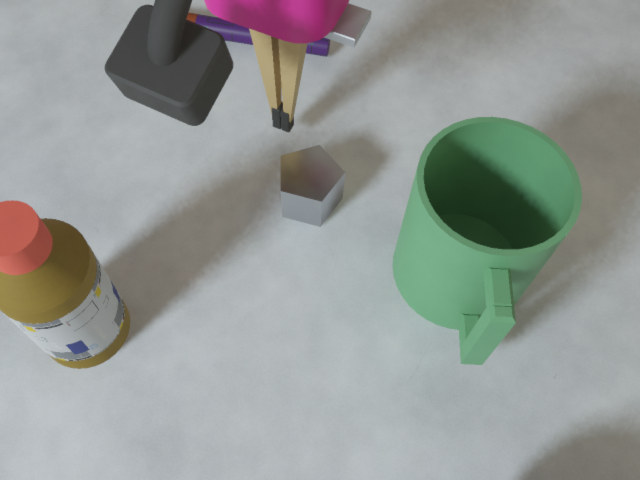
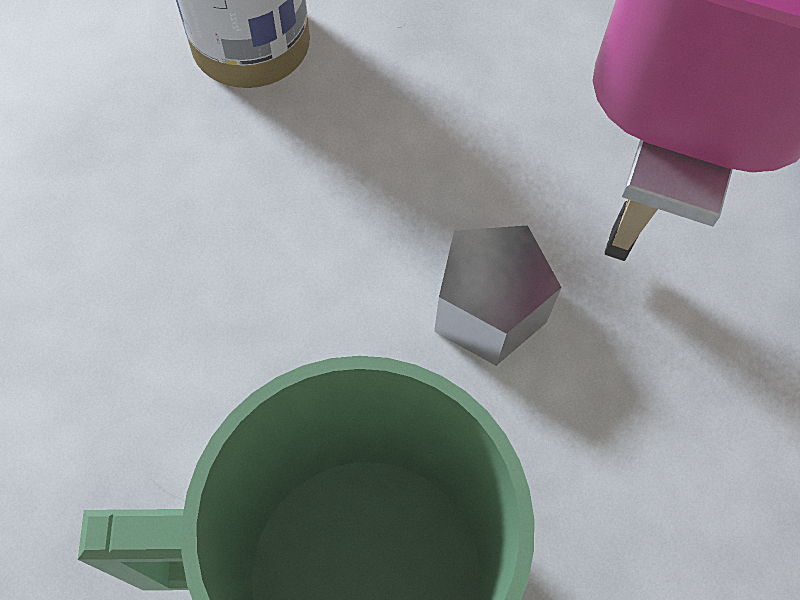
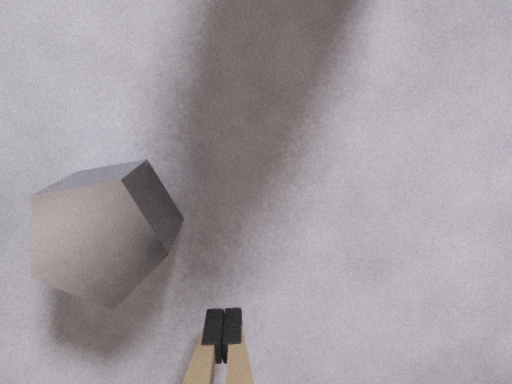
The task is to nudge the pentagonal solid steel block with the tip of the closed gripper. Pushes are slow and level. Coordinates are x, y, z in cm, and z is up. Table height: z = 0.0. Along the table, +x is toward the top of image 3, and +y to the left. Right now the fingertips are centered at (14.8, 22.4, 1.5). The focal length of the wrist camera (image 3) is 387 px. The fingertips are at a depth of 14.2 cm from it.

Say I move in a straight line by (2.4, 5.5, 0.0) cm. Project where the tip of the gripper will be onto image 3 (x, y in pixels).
(64, 258)

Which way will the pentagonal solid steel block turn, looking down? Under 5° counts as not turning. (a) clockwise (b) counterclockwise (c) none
a

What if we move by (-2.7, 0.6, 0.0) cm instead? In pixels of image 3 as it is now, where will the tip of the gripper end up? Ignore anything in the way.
(209, 379)
